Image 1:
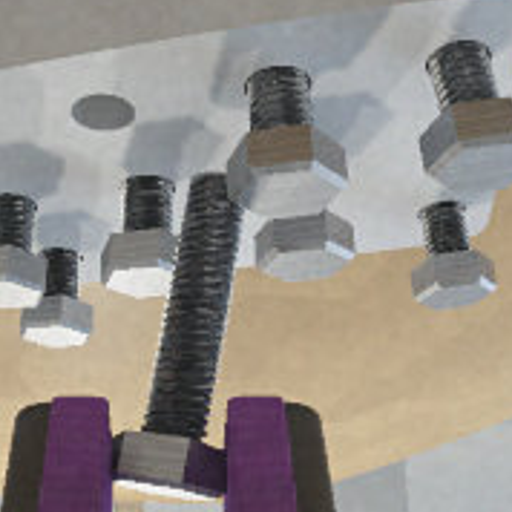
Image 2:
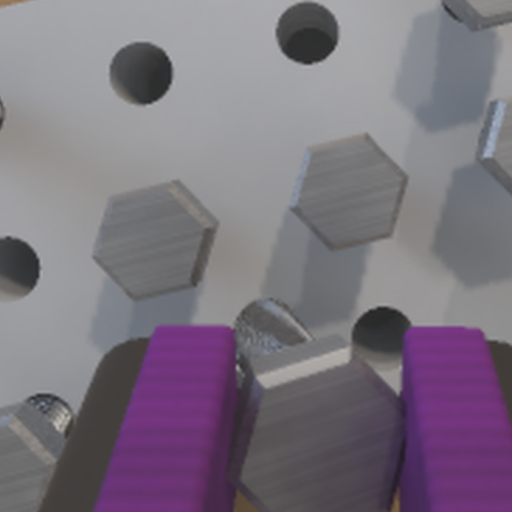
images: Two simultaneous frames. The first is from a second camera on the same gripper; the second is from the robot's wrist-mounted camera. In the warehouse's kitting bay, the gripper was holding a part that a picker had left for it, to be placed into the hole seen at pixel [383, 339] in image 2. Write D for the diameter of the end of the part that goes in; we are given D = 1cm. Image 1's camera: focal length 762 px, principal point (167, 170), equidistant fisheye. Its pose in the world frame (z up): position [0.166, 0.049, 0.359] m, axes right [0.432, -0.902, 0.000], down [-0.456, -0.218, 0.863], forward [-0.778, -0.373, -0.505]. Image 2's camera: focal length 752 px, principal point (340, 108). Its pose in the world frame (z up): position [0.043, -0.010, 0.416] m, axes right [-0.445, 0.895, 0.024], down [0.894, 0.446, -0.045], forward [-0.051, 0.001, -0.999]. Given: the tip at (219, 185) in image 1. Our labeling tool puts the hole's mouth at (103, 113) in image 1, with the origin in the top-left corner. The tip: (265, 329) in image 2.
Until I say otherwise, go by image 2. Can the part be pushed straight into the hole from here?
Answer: No. Tilt the part's tail end 11 degrees left, pivoting on its tip. Shift the part 19 mm right and 4 mm down in the image. Then slide it straight in.
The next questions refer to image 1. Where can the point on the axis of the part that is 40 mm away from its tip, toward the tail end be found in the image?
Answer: (174, 429)
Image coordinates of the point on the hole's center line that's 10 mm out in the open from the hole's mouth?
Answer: (100, 165)
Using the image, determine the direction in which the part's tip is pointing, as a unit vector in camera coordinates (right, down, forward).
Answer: [0.18, -0.86, 0.47]
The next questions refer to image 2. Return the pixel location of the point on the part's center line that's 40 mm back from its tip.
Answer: (308, 415)
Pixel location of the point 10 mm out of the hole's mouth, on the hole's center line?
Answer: (388, 355)
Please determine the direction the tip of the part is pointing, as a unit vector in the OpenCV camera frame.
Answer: [-0.21, 0.07, 0.98]
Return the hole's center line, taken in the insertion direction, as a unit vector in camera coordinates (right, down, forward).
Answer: [-0.02, 0.05, 1.00]
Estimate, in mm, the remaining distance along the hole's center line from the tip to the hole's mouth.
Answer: 11 mm
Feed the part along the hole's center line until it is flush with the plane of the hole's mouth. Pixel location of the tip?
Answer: (270, 312)
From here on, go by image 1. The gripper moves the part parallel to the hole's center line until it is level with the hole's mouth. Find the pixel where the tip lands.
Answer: (217, 127)
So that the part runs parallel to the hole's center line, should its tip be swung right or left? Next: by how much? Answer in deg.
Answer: Left, 11 degrees
